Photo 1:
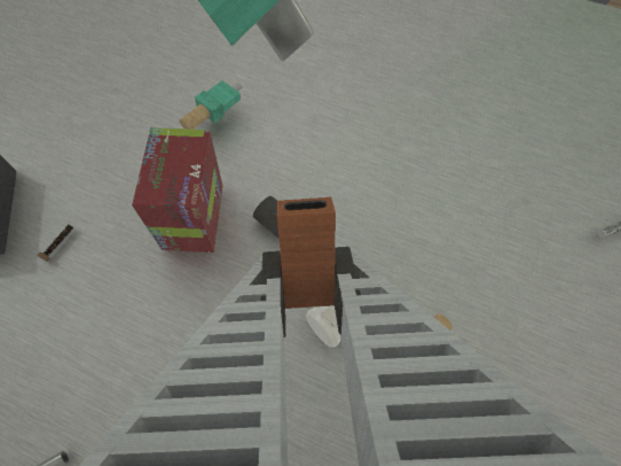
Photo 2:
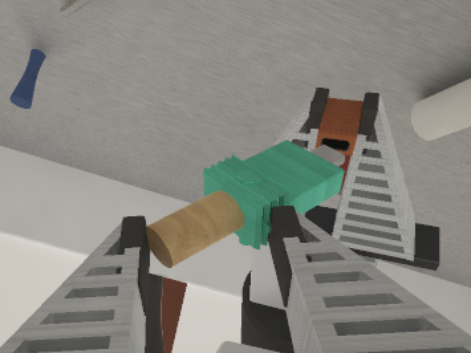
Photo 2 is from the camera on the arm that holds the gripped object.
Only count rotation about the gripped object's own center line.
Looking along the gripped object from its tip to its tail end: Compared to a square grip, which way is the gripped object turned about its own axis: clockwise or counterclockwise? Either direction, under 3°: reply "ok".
ok
